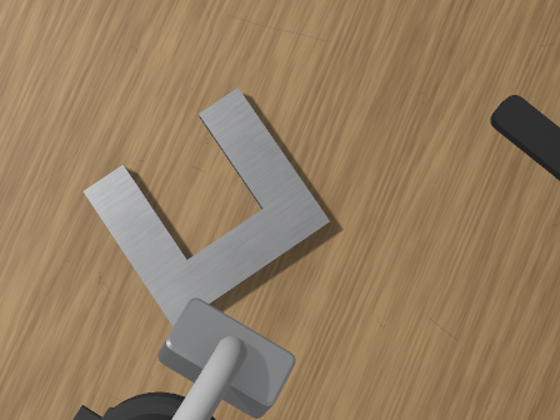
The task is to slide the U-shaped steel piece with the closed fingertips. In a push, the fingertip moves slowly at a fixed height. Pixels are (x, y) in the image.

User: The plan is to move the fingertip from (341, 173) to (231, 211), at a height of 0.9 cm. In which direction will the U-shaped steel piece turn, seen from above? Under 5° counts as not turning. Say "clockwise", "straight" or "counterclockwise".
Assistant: straight
